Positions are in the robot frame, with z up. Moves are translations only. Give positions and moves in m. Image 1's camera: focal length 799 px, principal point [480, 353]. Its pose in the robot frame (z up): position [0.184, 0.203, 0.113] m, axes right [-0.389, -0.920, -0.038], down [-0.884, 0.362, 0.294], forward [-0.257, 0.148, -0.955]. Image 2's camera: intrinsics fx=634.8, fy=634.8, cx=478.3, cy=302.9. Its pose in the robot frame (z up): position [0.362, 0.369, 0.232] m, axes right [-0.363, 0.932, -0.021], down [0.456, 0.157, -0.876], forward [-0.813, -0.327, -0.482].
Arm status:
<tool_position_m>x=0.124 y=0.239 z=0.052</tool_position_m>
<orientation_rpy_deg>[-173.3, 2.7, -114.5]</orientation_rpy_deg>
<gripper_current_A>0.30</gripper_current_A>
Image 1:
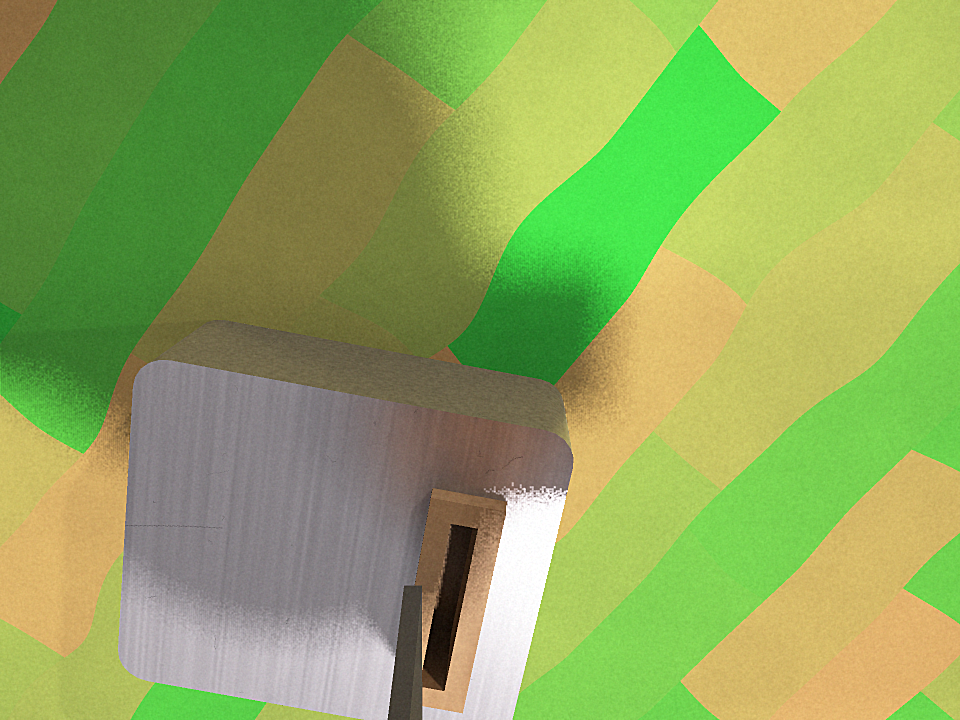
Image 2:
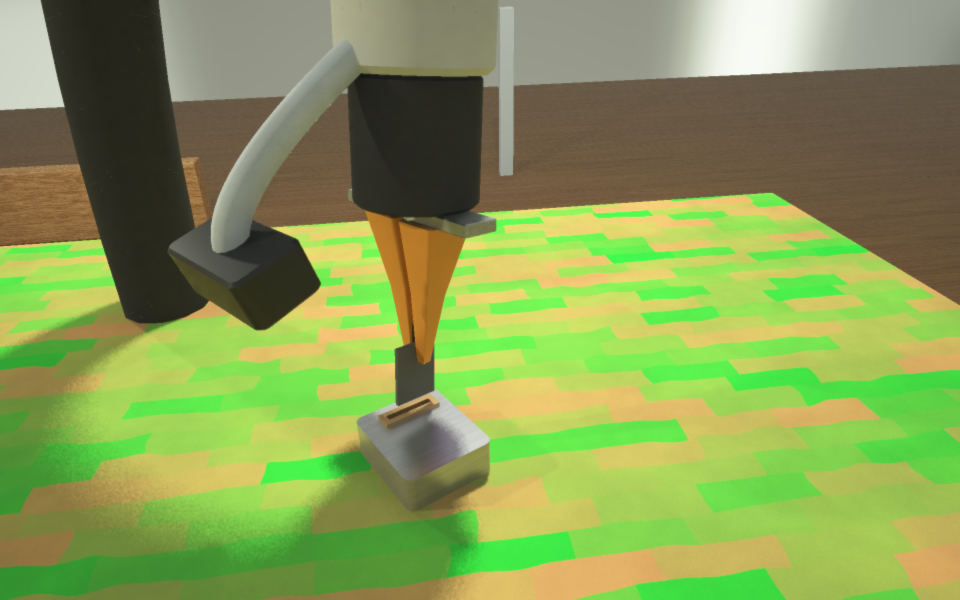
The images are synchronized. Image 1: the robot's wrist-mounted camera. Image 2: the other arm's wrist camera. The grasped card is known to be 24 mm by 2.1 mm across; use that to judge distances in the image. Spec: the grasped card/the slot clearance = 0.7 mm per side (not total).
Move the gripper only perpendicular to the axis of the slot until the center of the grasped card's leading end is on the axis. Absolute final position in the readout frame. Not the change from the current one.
x=0.124 y=0.235 z=0.052

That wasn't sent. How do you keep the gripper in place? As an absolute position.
x=0.124 y=0.239 z=0.052
